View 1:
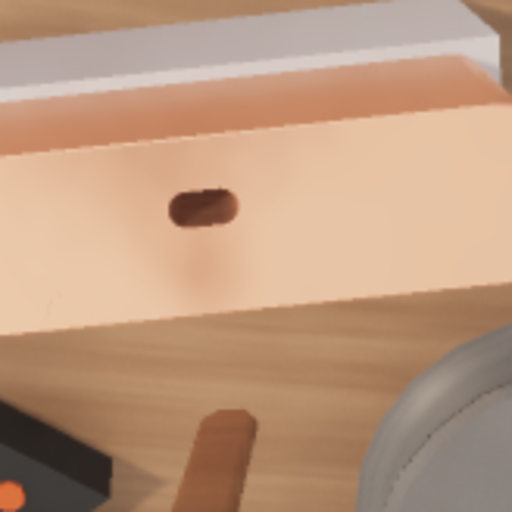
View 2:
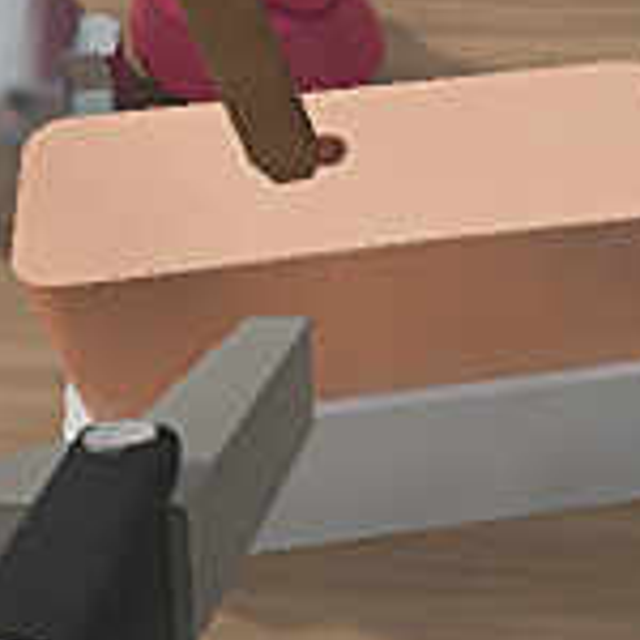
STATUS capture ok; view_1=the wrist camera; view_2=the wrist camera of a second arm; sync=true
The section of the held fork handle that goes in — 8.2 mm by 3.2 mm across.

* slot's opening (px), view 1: (203, 208)
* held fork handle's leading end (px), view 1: (231, 415)
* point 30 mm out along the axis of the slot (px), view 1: (213, 275)
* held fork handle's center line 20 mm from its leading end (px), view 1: (216, 468)
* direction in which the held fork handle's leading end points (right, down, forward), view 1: [0.14, -0.24, 0.96]
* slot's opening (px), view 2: (307, 152)
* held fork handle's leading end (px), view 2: (294, 175)
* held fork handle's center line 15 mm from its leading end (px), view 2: (253, 81)
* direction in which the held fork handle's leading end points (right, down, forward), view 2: [0.14, 0.67, 0.73]
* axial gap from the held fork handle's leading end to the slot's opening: 2.36 cm
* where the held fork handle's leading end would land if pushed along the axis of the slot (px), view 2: (321, 293)
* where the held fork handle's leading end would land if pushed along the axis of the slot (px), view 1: (222, 351)
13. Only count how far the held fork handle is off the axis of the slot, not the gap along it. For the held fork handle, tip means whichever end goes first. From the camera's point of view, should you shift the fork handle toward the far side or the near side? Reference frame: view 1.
The near side
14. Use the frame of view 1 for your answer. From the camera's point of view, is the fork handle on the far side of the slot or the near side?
The far side
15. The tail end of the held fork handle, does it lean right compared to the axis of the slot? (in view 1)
no
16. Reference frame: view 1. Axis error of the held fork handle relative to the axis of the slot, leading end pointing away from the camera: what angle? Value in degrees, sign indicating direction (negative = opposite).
+6
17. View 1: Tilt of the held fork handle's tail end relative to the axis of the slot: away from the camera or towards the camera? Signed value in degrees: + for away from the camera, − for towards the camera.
-6
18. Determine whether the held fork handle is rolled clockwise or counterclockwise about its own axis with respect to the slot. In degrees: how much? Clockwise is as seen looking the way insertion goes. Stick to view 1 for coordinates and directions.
1 degree clockwise
